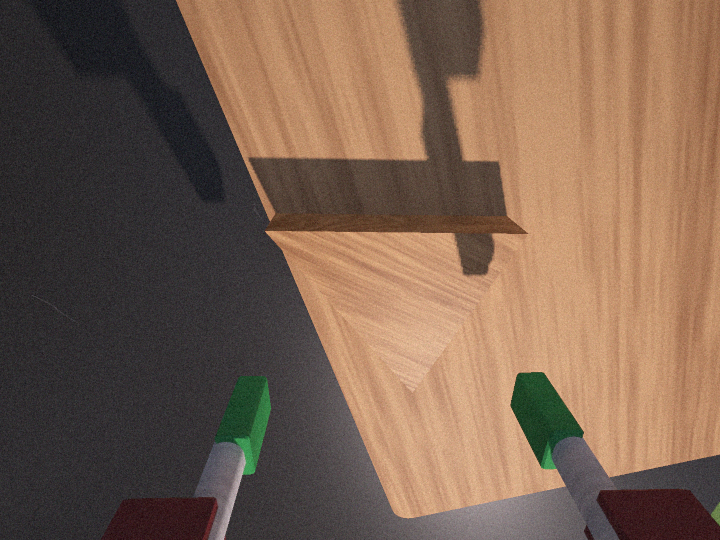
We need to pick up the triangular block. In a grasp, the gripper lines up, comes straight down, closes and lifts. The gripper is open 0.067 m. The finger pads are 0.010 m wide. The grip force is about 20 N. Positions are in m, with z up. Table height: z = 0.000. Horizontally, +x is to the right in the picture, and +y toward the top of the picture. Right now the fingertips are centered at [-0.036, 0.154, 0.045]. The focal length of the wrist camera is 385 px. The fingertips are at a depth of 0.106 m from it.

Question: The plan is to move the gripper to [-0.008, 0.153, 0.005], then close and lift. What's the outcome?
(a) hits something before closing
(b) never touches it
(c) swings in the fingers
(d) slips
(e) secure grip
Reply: a
